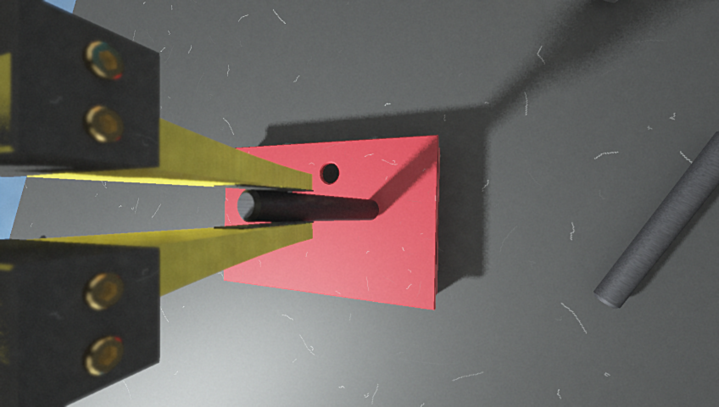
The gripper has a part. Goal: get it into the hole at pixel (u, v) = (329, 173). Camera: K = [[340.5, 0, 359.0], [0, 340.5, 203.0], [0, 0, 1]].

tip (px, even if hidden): (371, 209)
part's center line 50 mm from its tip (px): (306, 207)
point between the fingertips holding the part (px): (302, 206)
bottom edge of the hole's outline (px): (328, 183)
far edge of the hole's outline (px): (320, 172)
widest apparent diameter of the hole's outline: 21 px
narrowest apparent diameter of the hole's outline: 18 px
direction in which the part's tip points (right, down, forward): [0.52, 0.03, 0.85]
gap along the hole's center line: 1 mm
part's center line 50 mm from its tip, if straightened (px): (321, 210)
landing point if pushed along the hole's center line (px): (371, 209)
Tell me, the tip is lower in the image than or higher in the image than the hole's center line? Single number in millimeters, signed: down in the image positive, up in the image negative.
17
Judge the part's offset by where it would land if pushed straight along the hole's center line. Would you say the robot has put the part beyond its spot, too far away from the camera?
No
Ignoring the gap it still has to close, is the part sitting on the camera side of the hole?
Yes
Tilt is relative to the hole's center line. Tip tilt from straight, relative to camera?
8° toward the camera.
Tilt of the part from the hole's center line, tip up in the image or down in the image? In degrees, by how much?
down, 1 deg
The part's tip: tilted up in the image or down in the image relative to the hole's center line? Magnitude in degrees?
down, 1 deg
